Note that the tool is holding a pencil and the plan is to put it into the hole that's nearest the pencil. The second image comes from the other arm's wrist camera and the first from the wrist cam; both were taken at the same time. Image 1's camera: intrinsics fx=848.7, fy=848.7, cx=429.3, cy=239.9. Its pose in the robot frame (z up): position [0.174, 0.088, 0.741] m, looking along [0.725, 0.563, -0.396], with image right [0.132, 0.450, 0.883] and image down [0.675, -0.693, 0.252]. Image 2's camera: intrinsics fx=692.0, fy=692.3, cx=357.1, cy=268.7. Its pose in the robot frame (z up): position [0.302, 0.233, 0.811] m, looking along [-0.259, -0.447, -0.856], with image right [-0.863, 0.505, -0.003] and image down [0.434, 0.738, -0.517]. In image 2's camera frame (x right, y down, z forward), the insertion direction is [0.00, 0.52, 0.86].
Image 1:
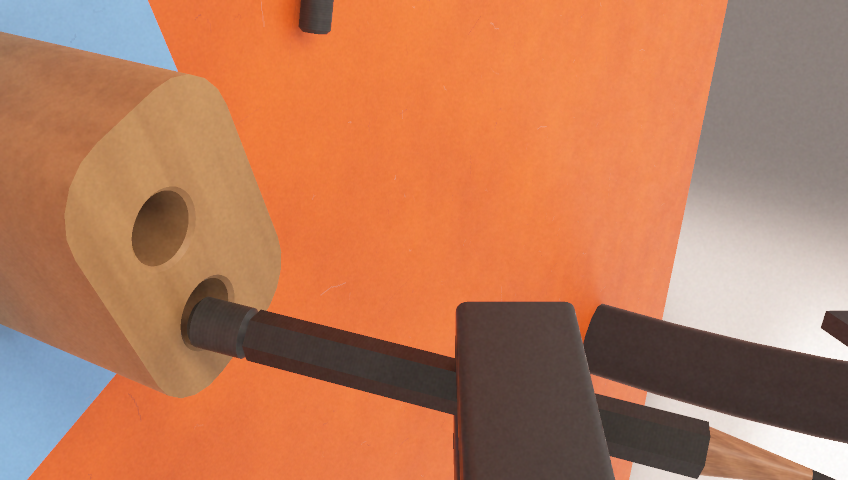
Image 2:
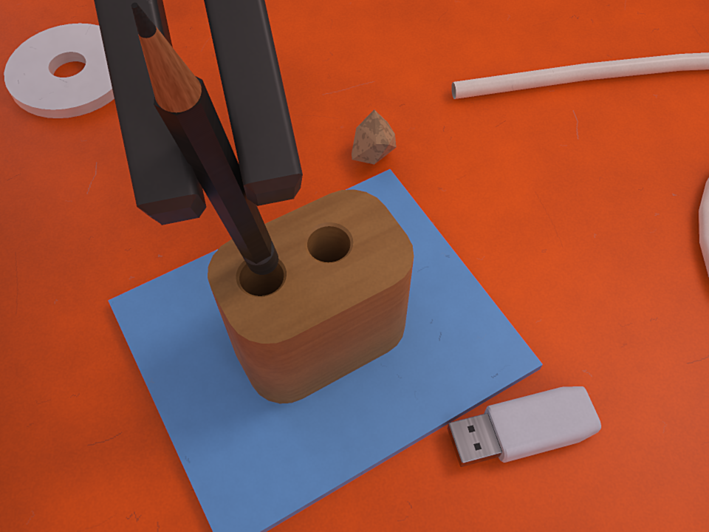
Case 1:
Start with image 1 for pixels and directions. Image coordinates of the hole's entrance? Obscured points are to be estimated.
(208, 313)

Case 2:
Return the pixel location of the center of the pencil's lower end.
(196, 320)

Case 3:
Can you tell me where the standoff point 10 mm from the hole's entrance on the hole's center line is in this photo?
(257, 330)

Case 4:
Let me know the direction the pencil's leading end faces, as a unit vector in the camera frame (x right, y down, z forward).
[-0.96, -0.22, 0.18]

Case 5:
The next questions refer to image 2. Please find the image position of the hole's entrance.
(261, 275)

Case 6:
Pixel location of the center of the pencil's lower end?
(263, 260)

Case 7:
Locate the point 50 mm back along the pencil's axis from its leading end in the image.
(221, 177)

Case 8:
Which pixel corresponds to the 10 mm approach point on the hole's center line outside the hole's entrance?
(256, 254)

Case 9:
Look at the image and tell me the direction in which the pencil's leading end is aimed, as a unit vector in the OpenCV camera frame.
[0.03, 0.31, 0.95]

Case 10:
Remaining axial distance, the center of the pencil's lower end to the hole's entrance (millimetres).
0.9 mm

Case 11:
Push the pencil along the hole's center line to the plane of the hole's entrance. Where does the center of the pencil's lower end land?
(263, 262)

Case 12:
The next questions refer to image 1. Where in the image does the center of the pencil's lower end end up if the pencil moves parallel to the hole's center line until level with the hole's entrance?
(192, 318)

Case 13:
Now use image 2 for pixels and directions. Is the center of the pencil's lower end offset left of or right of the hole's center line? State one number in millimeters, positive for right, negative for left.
1.4

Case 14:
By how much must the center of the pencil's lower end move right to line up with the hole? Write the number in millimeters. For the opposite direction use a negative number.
-1.4

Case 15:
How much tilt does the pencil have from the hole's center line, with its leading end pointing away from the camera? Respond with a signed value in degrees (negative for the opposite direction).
12

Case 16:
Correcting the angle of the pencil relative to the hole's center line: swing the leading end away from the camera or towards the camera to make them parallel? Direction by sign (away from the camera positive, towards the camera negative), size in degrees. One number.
-12

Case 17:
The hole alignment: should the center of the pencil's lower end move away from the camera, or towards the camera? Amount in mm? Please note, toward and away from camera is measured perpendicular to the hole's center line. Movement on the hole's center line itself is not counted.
towards, 3.6 mm

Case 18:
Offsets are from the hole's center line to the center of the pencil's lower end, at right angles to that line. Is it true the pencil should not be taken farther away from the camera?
Yes

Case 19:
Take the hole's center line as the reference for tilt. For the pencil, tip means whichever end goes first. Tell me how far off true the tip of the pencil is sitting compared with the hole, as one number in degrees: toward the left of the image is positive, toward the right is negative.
-5°

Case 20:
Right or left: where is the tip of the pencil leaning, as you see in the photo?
right

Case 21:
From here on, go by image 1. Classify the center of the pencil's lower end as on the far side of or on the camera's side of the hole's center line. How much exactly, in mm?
camera's side, 3.4 mm
